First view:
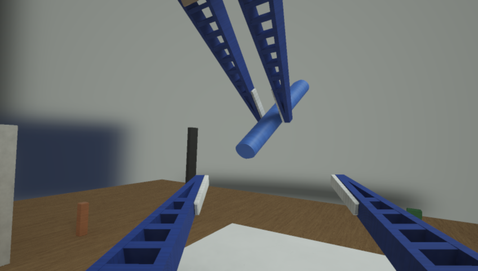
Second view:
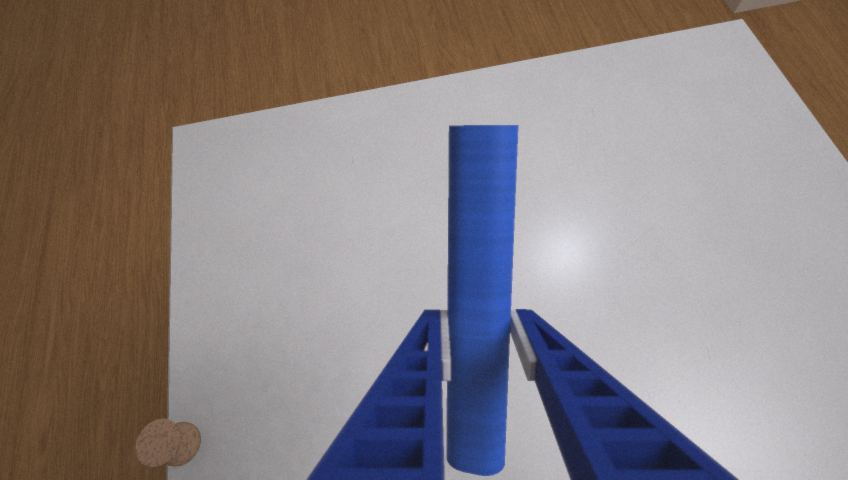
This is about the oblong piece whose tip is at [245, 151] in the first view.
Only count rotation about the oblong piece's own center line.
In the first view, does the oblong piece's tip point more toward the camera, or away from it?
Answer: toward

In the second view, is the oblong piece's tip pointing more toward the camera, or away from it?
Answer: away

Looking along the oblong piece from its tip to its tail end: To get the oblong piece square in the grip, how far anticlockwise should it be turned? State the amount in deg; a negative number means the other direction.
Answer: -16

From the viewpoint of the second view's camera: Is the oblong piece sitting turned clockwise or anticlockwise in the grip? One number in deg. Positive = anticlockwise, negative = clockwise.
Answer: -16
